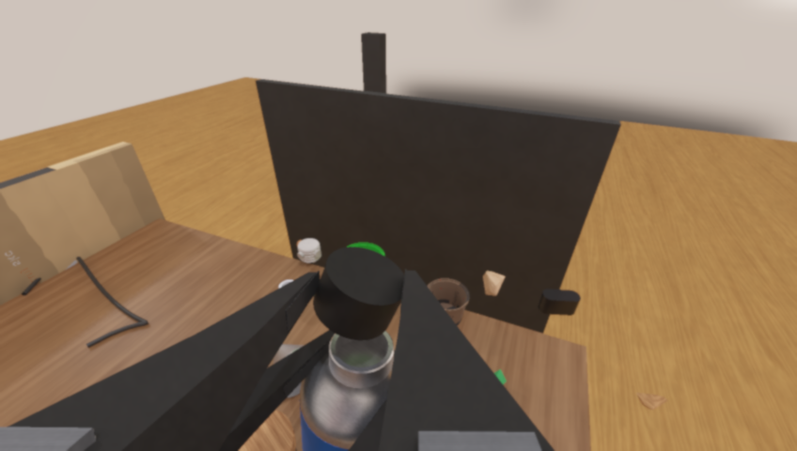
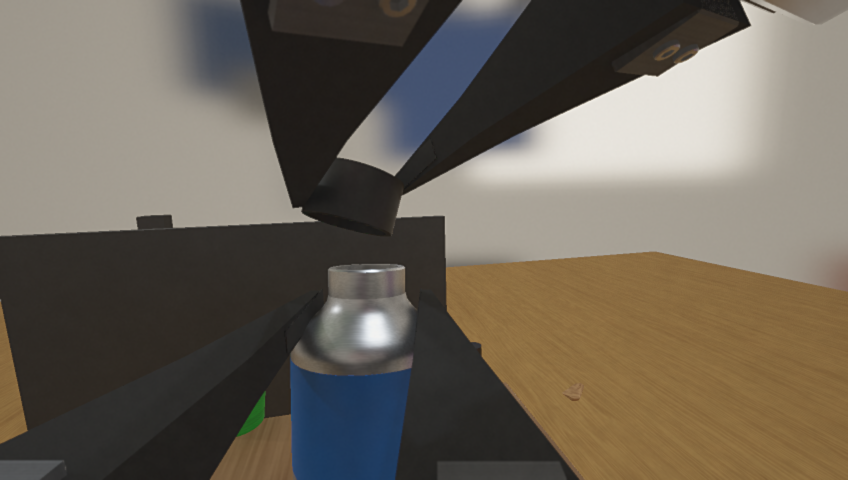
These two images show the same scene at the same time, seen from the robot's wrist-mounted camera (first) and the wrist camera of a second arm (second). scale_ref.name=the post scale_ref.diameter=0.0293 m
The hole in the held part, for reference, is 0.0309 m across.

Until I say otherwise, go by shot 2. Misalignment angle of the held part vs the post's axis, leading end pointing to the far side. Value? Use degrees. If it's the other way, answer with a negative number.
-6
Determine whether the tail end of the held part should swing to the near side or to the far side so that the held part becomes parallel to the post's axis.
near side
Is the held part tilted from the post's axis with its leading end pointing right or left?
left
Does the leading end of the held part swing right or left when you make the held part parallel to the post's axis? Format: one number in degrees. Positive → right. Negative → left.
+15
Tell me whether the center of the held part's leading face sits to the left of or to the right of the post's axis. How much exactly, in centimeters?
0.73 cm left
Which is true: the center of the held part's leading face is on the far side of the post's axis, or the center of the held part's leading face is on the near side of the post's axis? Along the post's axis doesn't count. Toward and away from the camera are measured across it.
far side
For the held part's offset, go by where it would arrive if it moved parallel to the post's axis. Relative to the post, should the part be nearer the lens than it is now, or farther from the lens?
Nearer
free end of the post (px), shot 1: (362, 345)
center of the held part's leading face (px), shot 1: (352, 308)
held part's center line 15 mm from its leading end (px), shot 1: (363, 283)
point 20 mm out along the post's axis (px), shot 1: (364, 311)
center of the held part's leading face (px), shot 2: (347, 224)
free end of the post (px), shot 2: (367, 266)
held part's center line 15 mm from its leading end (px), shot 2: (357, 188)
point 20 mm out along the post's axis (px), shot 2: (366, 215)
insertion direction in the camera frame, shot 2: [0.01, 1.00, 0.01]
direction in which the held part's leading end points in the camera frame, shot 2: [-0.23, 0.97, -0.13]
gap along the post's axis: 1.64 cm
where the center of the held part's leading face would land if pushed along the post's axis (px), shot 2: (347, 266)
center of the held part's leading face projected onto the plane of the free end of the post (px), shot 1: (351, 334)
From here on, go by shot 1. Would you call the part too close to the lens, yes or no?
No
